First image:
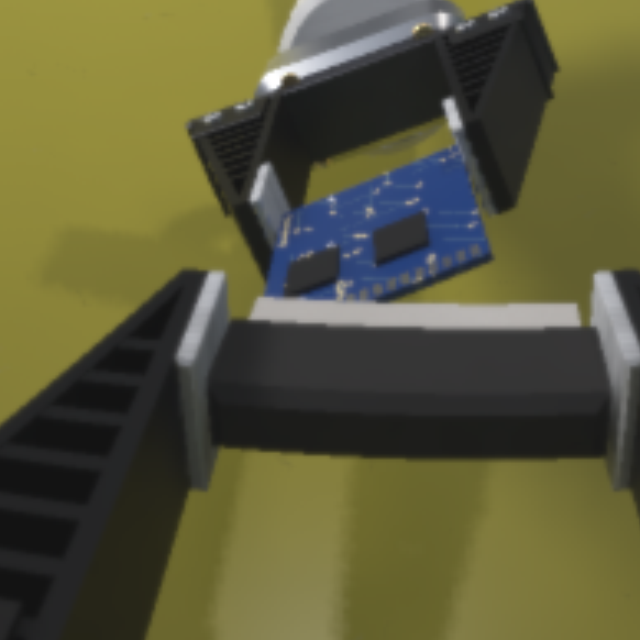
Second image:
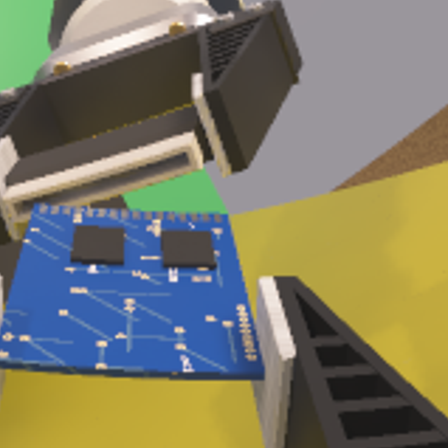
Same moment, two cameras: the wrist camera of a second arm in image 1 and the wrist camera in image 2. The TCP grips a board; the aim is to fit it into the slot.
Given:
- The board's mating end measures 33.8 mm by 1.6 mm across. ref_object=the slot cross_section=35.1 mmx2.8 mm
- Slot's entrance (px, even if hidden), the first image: [416, 322]
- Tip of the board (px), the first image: [372, 303]
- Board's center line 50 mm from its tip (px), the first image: [371, 185]
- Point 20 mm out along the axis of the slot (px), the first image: [422, 251]
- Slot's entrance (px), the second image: [100, 185]
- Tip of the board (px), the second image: [130, 213]
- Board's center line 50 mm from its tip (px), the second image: [128, 367]
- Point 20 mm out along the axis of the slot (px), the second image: [82, 224]
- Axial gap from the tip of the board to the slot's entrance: 11 mm
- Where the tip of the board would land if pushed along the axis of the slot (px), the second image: [137, 193]
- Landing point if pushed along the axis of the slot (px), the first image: [365, 345]

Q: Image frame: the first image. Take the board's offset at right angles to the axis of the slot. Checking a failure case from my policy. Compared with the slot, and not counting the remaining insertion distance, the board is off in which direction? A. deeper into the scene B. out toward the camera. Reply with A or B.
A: A

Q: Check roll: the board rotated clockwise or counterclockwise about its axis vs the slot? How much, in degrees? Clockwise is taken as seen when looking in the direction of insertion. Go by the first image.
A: Clockwise, 23°

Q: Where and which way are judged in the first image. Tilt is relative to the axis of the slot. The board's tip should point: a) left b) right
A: a

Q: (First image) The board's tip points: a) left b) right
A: b

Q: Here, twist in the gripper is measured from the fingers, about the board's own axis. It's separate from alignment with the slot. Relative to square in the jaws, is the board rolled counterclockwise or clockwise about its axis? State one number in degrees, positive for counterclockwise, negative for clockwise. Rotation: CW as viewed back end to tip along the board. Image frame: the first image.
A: -3

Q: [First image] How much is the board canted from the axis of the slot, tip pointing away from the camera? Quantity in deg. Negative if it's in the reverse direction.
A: -5

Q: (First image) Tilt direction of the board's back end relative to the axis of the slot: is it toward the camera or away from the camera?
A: Away

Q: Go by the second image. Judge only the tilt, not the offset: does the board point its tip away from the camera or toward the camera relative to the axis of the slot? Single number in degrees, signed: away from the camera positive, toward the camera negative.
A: 0
